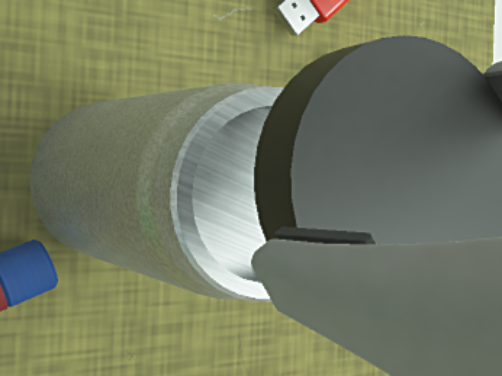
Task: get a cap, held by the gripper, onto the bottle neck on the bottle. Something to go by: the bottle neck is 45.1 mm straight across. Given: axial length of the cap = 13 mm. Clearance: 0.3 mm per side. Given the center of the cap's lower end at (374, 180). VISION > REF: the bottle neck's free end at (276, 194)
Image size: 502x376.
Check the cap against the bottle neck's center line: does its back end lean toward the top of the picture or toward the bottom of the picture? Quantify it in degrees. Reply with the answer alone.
2° up
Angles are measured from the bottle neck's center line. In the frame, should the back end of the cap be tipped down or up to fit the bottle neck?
down
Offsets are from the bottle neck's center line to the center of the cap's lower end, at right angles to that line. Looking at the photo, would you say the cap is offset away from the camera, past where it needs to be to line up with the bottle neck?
Yes
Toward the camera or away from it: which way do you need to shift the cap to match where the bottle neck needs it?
Toward
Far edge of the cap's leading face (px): (473, 188)
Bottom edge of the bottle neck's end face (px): (268, 298)
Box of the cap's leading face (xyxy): [253, 47, 474, 315]
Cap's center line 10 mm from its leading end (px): (407, 179)
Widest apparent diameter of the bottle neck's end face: 208 px
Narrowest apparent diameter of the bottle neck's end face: 183 px
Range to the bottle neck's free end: 17.0 cm
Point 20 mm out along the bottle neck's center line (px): (328, 199)
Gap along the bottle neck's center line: 28.4 mm
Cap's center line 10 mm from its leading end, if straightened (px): (408, 182)
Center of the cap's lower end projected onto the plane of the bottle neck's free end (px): (296, 176)
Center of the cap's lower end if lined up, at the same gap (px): (353, 201)
